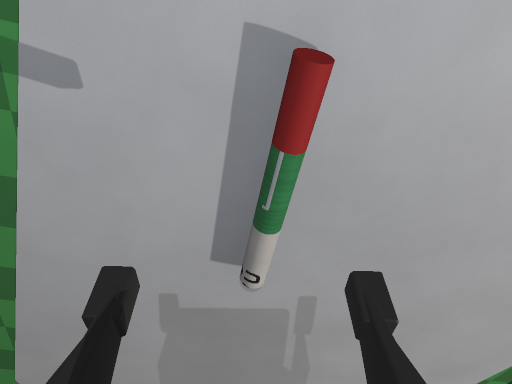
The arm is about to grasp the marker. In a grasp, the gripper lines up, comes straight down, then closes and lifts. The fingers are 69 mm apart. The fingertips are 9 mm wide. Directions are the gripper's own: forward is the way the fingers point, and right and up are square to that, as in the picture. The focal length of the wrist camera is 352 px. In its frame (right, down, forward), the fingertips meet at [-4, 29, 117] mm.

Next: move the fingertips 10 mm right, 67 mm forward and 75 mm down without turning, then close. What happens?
It's held firmly, and lifts cleanly.
